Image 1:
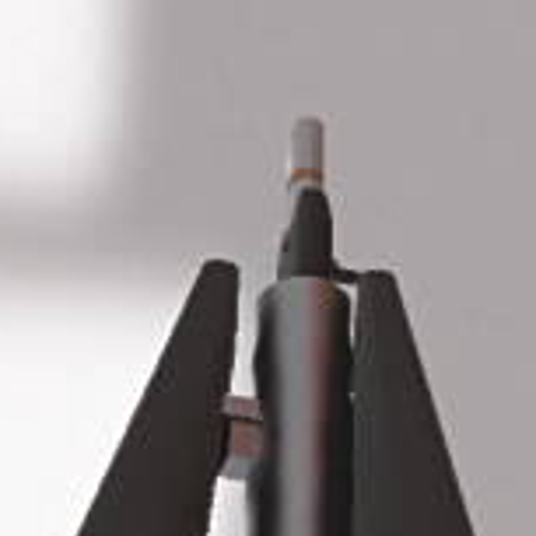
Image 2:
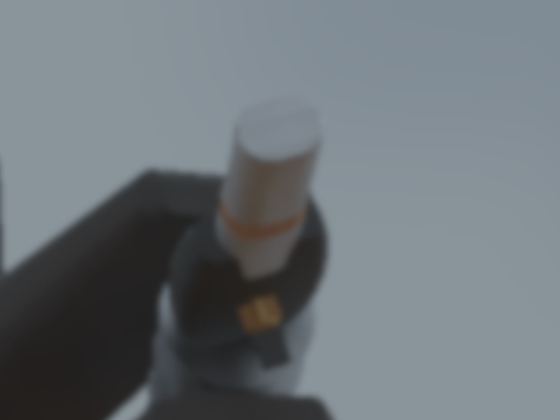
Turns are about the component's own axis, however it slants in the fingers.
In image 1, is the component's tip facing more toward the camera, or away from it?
away
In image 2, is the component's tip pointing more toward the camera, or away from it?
toward
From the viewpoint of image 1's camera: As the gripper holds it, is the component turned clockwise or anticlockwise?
clockwise
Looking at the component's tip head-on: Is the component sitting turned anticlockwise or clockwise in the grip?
anticlockwise
